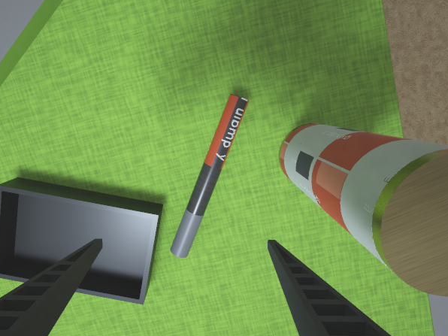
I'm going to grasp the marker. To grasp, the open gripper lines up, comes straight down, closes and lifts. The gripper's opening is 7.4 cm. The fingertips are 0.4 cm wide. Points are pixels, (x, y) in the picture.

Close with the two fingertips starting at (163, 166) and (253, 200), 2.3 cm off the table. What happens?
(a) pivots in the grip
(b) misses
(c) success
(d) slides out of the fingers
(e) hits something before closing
b
